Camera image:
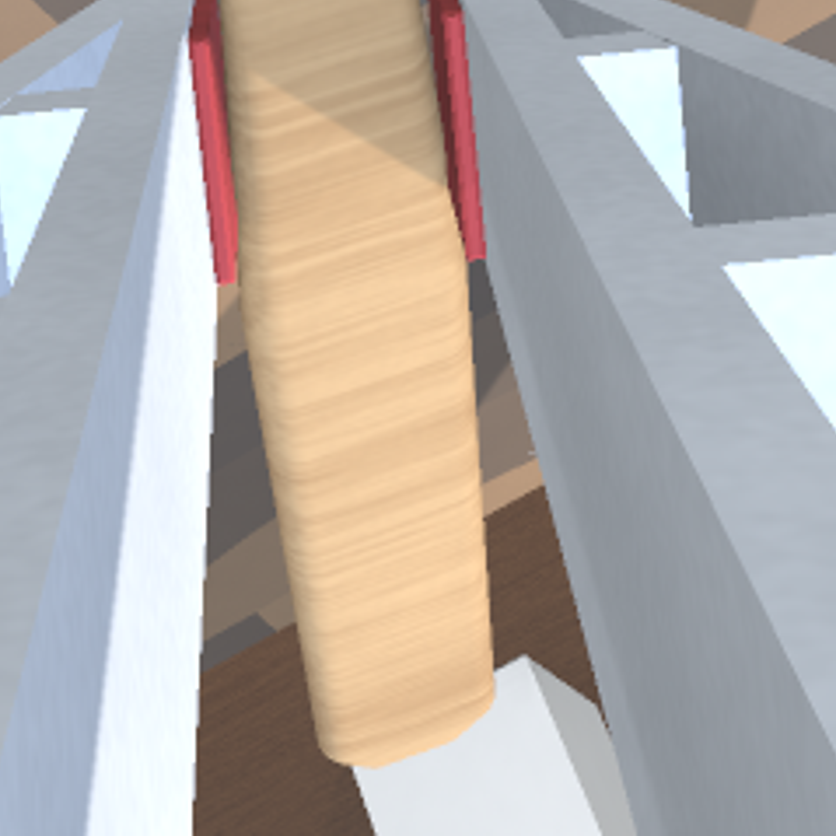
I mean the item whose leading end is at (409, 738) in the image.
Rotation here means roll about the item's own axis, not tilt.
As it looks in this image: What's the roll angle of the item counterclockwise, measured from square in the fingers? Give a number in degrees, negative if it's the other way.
15
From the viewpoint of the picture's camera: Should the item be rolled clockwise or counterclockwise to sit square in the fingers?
Clockwise
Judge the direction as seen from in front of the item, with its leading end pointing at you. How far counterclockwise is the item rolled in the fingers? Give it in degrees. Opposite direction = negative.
-15
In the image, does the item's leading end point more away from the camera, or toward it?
Away
